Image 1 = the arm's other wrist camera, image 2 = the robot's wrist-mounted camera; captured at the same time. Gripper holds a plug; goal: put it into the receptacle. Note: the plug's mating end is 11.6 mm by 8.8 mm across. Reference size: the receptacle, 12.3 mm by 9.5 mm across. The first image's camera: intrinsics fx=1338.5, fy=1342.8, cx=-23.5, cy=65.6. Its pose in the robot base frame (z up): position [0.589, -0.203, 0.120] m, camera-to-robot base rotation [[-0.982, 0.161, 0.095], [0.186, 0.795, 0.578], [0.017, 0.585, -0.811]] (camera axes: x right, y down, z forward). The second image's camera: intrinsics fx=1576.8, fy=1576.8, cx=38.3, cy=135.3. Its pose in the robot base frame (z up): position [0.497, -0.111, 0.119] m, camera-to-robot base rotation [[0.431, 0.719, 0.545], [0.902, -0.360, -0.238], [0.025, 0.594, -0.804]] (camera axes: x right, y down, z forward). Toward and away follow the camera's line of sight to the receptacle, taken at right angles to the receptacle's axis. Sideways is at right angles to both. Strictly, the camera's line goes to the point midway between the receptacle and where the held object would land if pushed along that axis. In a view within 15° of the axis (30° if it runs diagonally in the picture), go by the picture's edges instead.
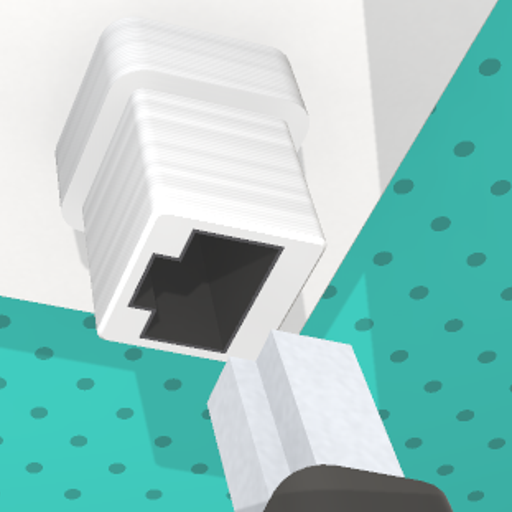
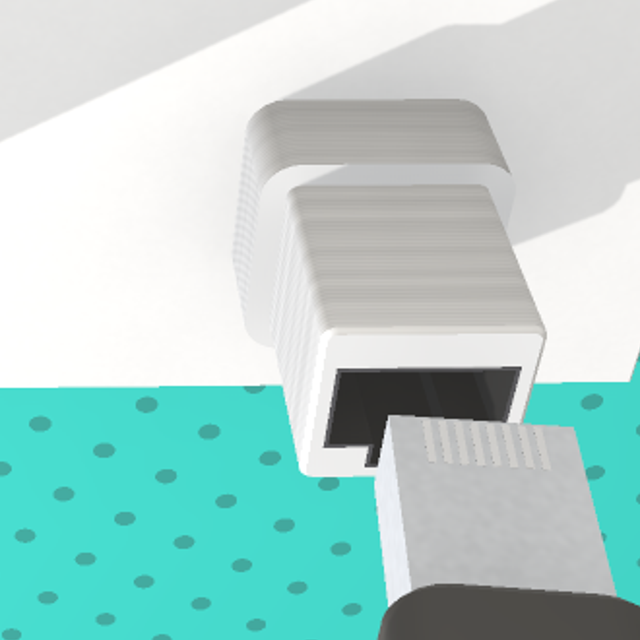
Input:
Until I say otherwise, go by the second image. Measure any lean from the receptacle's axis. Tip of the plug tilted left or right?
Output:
Right
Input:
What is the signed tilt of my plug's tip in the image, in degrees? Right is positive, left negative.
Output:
6°
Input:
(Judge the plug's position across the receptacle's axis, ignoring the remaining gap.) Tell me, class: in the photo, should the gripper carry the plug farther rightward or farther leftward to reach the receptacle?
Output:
It should carry it farther leftward.
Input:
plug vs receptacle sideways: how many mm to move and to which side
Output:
2 mm, left
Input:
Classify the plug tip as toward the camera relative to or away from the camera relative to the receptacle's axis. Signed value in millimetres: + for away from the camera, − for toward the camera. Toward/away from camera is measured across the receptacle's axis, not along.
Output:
-4
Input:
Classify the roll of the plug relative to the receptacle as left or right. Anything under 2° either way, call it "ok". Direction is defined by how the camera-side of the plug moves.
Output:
ok
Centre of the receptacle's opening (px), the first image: (209, 293)
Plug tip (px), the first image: (282, 389)
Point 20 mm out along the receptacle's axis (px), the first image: (254, 497)
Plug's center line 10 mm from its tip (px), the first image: (314, 487)
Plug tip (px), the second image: (471, 453)
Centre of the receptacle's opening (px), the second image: (420, 407)
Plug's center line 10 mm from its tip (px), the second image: (494, 580)
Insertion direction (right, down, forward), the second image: [-0.03, -0.59, 0.80]
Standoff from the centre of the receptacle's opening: 9 mm
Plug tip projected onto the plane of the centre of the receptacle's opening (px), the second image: (440, 357)
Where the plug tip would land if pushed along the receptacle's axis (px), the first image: (261, 308)
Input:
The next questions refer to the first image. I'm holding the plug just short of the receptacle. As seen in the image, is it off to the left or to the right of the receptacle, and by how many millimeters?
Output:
To the right, 4 mm
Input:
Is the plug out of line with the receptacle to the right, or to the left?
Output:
right
